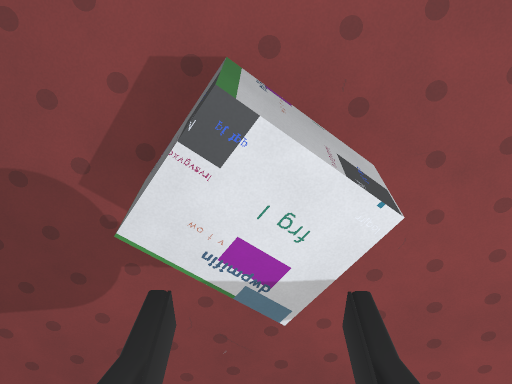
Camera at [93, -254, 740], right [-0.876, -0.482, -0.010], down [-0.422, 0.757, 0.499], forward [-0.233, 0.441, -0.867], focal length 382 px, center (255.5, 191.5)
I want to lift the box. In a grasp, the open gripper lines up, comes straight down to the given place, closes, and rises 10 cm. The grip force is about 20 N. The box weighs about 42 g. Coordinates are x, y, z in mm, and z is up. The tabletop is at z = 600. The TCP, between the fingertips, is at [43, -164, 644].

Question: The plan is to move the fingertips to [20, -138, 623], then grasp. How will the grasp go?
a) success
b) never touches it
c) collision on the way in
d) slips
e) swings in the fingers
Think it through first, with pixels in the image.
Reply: Open fingertips: [208, 325] and [343, 326]
Their height above the table: 23 mm
Way in: clear.
Between the pads: nothing. They close 10 mm to the side of it.
Answer: b

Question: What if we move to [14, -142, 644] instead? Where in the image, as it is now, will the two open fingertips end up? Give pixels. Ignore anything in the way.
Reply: [220, 368] and [373, 369]

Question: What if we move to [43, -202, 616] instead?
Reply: [227, 188] and [389, 188]

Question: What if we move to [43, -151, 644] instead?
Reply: [160, 330] and [323, 331]

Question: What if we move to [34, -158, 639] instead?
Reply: [191, 316] and [351, 317]

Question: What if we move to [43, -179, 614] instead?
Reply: [202, 228] and [351, 229]

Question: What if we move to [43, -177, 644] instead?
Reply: [189, 283] and [367, 284]
